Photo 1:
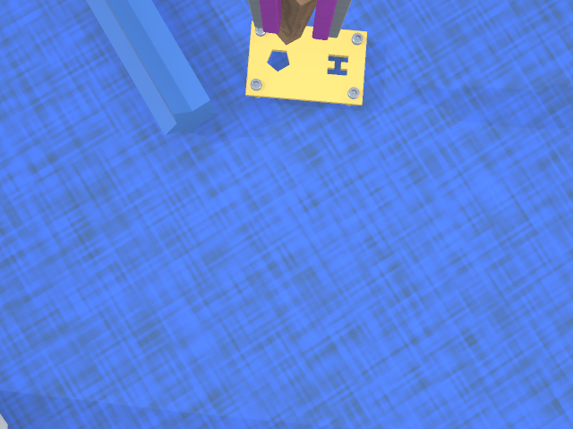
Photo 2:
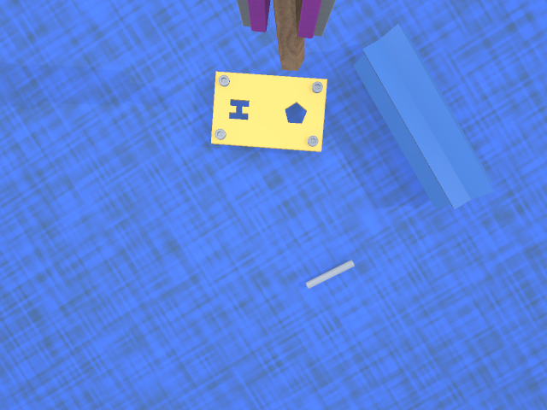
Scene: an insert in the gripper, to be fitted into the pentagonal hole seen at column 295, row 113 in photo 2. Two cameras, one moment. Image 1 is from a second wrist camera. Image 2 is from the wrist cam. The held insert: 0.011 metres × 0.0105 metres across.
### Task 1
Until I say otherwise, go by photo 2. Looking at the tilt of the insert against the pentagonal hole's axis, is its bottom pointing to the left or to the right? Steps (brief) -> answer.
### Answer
Bottom at (291, 61)
20 mm back along its center line: (288, 21)
If it were straight, that would be at (293, 35)
The difference has a component of 6.8 px to the left
At about 2.75 px/mm, that's 6.8 / 2.75 = 2.5 mm
Its rear end leans asin(2.5 / 20) = 7° that way, so its bottom points to the right
So: Right
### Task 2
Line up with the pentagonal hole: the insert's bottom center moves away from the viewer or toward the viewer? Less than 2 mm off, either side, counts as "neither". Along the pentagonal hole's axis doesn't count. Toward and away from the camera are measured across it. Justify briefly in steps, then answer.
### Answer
Photo 2: bottom at (291, 61), pentagonal hole at (295, 113)
Photo 1: bottom at (288, 30), pentagonal hole at (278, 59)
Let g be the gap along the axis, d the offset away from photo 2's camera, and s the offset to the right in photo 2
s ≈ -5.5 mm
In photo 2 it looks 20.8 mm out along the axis: 0.27 g + 0.96 d + 0.06 s = 20.8
In photo 1 it looks 10.9 mm out along the axis: 0.49 g - 0.87 d + 0.12 s = 10.9
Solving: g = 41.8 mm, d = 10.3 mm
So: Toward
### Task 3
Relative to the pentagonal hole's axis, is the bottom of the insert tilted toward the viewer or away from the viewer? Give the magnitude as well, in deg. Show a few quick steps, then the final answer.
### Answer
If it were straight, the insert would be seen about 24° from end-on
It's seen about 41° from end-on
Its rear end leans 41 - 24 = 17° away from the viewer, so its bottom points toward the viewer
So: Toward, 17°
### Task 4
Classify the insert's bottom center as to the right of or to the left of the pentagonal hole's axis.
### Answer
Left
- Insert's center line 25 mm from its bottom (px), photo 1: (296, 5)
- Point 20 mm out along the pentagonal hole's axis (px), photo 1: (278, 37)
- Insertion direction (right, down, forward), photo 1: [-0.02, 0.04, 1.00]
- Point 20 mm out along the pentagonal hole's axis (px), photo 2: (297, 102)
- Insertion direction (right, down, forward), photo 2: [0.02, -0.04, 1.00]
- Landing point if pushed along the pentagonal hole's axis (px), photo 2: (288, 94)
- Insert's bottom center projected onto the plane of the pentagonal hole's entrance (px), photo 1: (286, 79)
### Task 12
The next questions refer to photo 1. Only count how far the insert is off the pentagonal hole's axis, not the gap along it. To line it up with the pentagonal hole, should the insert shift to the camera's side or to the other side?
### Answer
the other side
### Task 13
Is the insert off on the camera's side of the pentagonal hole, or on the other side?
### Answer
the camera's side
